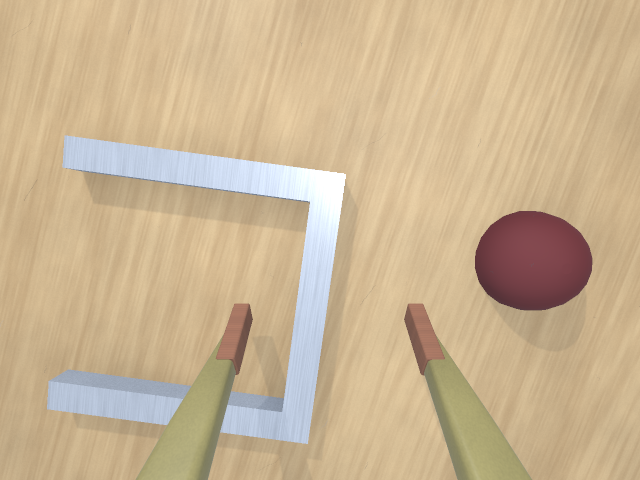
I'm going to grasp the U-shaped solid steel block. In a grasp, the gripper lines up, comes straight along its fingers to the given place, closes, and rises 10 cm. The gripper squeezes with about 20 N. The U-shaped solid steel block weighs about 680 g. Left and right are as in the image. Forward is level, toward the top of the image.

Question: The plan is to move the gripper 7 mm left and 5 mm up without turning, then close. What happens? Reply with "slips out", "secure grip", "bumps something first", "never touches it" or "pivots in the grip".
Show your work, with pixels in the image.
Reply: Open fingertips: (236, 314) and (394, 314)
Their height above the table: 17 mm
Way in: clear.
Between the pads: nothing. They close 2 mm short of it.
Answer: never touches it
